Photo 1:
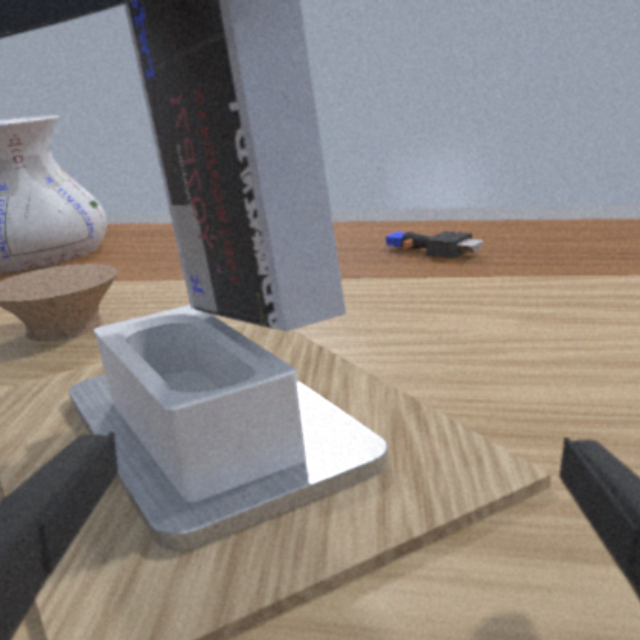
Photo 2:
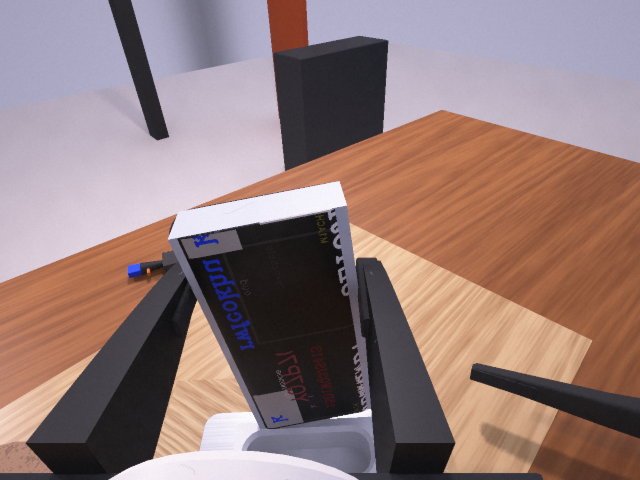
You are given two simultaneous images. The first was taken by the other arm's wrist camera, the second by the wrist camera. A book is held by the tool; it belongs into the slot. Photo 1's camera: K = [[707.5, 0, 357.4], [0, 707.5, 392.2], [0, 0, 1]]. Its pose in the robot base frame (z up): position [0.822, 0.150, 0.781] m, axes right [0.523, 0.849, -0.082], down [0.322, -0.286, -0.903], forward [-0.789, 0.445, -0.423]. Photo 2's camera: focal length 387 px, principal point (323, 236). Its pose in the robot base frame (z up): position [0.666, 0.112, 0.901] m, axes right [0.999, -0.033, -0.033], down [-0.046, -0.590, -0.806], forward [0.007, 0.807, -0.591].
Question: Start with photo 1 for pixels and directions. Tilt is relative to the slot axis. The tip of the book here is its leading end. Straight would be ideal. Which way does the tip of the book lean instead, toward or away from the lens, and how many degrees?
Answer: Toward the lens, 7°
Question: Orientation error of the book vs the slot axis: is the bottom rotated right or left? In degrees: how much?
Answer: Right, 2°
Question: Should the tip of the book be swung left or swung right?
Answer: It should be swung left.
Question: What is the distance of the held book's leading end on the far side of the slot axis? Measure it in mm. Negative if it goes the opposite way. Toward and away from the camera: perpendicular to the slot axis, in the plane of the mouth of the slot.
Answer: 3
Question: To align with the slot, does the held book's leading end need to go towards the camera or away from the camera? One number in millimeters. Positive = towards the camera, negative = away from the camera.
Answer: 3
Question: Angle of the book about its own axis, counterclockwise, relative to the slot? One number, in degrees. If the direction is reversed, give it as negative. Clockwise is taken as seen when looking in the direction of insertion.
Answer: 4
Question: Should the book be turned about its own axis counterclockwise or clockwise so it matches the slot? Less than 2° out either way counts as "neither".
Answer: Clockwise
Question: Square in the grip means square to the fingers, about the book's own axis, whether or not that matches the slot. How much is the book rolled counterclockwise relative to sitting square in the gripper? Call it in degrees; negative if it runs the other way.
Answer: 6
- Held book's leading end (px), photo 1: (259, 310)
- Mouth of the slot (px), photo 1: (184, 347)
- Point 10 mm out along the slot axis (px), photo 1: (176, 309)
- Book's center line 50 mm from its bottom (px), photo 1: (220, 100)
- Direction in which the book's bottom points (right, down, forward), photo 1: [0.14, 0.94, 0.32]
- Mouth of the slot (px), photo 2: (307, 452)
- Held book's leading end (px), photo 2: (315, 403)
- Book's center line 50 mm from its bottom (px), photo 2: (294, 335)
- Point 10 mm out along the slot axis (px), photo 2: (306, 441)
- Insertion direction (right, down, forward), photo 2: [0.03, 0.81, 0.59]
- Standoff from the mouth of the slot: 6 mm
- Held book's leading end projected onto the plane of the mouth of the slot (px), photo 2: (315, 409)
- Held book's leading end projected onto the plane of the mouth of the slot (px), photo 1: (263, 332)
